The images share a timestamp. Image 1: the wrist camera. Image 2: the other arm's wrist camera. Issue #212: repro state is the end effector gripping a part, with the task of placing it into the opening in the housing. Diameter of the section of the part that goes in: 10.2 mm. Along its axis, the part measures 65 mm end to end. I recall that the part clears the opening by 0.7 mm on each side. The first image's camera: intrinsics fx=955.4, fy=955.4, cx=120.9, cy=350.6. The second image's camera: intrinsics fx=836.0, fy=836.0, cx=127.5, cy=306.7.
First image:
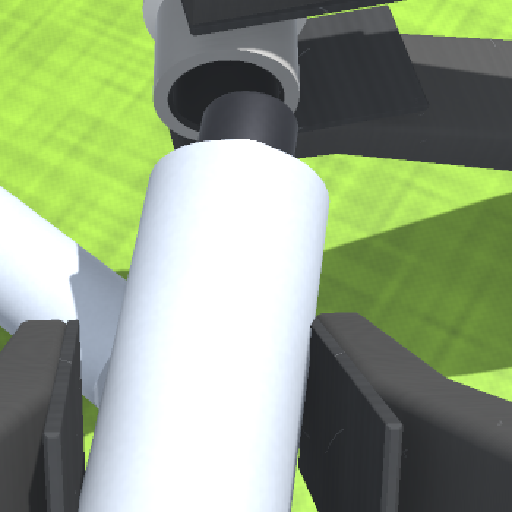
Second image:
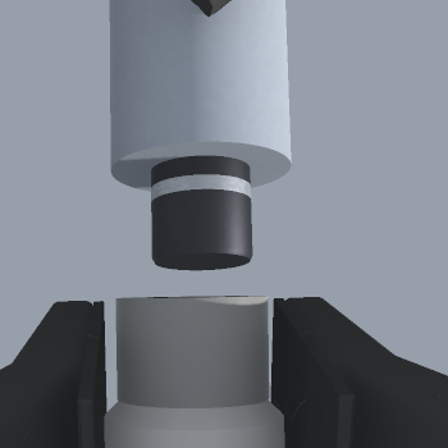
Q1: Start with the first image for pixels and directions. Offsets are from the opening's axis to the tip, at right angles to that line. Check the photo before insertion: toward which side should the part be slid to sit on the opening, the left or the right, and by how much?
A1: The left, 2.6 mm

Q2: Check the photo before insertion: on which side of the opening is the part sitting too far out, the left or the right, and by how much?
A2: The right, 2.6 mm

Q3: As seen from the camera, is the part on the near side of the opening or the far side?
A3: near

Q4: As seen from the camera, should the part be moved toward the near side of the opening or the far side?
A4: far

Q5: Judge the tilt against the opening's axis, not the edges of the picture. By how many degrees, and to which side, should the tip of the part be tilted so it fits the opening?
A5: 9° to the left

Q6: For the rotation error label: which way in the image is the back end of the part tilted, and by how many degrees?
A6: Left, 9°

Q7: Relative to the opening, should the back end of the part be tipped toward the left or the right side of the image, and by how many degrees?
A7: Toward the right side, 9 degrees
